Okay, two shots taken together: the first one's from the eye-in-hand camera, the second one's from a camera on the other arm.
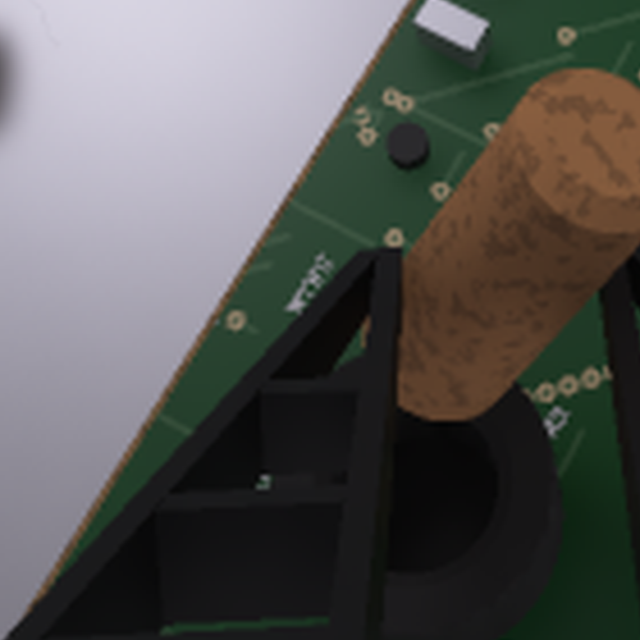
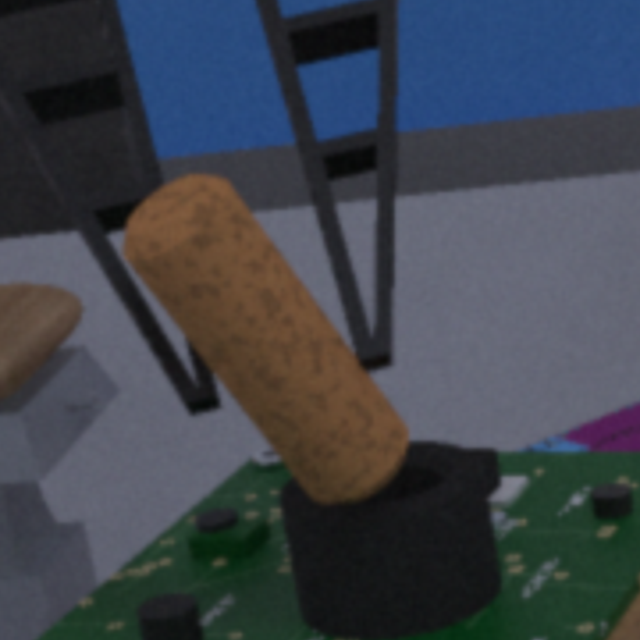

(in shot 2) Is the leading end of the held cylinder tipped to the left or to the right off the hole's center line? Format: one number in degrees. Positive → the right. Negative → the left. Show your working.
Leading end at [367, 472]
30 mm back along its center line: [227, 287]
If it were straight, that would be at [326, 235]
The difference has a component of 105.2 px to the left
At about 8.65 px/mm, that's 105.2 / 8.65 = 12.2 mm
Its back end leans asin(12.2 / 30) = 24° that way, so its leading end points to the right
Answer: 24
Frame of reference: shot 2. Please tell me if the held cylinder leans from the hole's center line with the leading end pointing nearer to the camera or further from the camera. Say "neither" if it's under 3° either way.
Further
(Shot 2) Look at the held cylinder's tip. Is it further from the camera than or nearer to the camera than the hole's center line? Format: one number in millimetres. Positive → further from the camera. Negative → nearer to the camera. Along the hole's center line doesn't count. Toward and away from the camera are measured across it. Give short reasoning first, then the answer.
Shot 2: leading end at [367, 472], hole at [381, 477]
Shot 1: leading end at [431, 353], hole at [412, 482]
Let g be the gap along the axis, d the offset away from shot 2's camera, and s the offset to the right in shot 2
s ≈ -1.6 mm
In shot 2 it looks 0.9 mm out along the axis: 0.94 g + 0.34 d = 0.9
In shot 1 it looks 9.3 mm out along the axis: 0.23 g - 0.84 d + 0.48 s = 9.3
Solving: g = 4.8 mm, d = -10.7 mm
Answer: -10.7
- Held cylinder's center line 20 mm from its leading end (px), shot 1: [508, 260]
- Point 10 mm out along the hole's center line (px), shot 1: [401, 458]
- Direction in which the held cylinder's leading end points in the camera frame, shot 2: [0.50, 0.69, 0.53]
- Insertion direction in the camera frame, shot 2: [0.13, 0.91, 0.39]
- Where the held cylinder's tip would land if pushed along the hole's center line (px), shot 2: [373, 509]
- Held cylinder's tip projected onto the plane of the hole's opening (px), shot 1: [436, 367]
